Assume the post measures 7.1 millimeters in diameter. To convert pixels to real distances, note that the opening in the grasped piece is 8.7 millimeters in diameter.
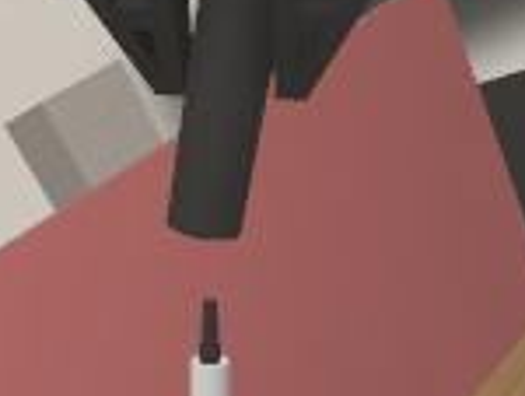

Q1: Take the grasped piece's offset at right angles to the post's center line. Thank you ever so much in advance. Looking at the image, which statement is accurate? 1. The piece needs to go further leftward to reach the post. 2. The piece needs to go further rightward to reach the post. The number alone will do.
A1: 2
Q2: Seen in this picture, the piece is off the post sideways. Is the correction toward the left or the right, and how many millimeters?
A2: Toward the right, 1 mm
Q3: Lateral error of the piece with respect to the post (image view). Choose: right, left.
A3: Left
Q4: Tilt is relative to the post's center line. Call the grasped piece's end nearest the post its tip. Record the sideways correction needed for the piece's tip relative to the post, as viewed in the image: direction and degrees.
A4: Right, 9°
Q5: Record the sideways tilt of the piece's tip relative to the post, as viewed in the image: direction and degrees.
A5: Left, 9°
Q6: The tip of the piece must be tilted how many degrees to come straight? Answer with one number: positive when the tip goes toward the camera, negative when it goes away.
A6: +5°
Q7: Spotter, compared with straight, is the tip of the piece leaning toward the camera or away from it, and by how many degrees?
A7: Away from the camera, 5°
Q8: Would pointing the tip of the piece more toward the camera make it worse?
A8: No
